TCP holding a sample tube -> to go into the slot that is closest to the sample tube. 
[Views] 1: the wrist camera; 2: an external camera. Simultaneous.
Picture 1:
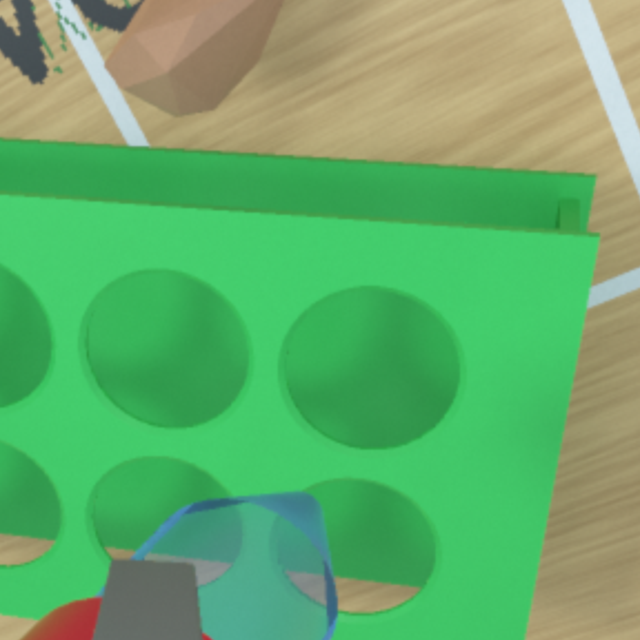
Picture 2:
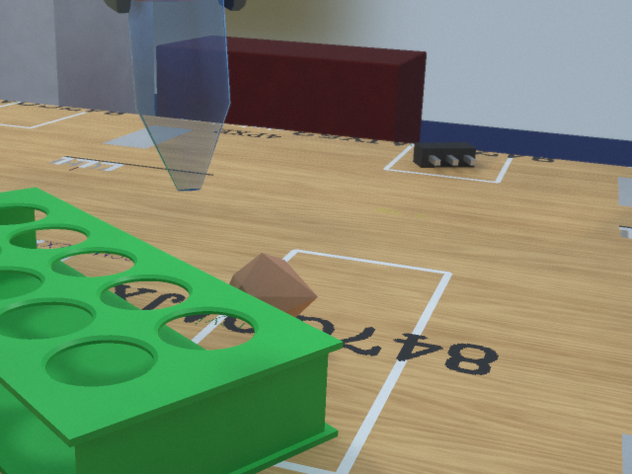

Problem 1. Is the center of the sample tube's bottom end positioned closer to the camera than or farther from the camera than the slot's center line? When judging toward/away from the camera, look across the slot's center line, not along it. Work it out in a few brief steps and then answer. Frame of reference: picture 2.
Picture 2: tip at [189, 189], slot at [206, 327]
Picture 1: tip at [301, 511], slot at [370, 375]
Let g be the gap along the axis, d the offset away from picture 2's camera, and s the offset to the right in picture 2
s ≈ -4.6 mm
In picture 2 it looks 36.7 mm out along the axis: 0.91 g + 0.41 d = 36.7
In picture 1 it looks -4.1 mm across the axis (right is positive): -0.91 d + 0.42 s = -4.1
Solving: g = 39.3 mm, d = 2.4 mm
Final answer: Farther
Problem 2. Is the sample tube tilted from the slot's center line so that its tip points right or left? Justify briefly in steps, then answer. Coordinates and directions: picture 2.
Tip at [189, 189]
30 mm back along its center line: [181, 76]
If it were straight, that would be at [188, 77]
The difference has a component of 7.7 px left
At about 3.88 px/mm, that's 7.7 / 3.88 = 2.0 mm
Its rear end leans asin(2.0 / 30) = 4° that way, so its tip points right
Final answer: Right
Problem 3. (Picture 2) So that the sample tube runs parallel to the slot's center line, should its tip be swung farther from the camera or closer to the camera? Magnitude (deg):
Farther, 10°
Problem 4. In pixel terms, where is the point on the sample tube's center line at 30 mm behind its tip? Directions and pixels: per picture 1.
[215, 622]
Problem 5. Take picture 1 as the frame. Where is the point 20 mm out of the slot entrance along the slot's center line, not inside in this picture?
[354, 433]
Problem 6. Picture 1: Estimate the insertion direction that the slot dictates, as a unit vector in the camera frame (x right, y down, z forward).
[0.25, -0.55, 0.79]
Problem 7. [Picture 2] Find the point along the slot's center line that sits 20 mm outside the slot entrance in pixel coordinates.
[206, 260]
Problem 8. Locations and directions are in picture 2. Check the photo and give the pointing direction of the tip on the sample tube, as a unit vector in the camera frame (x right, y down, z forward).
[0.05, 0.99, 0.15]
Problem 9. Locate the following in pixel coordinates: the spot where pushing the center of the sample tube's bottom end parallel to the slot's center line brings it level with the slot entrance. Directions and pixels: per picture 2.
[190, 324]
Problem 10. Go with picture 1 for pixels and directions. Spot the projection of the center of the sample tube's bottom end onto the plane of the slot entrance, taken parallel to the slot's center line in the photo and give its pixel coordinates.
[340, 387]
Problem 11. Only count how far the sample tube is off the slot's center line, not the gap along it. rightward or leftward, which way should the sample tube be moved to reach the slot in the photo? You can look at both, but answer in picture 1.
rightward
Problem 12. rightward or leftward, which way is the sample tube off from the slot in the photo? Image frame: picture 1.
leftward
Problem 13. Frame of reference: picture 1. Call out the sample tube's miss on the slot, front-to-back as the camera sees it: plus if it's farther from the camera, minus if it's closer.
+3.3 mm
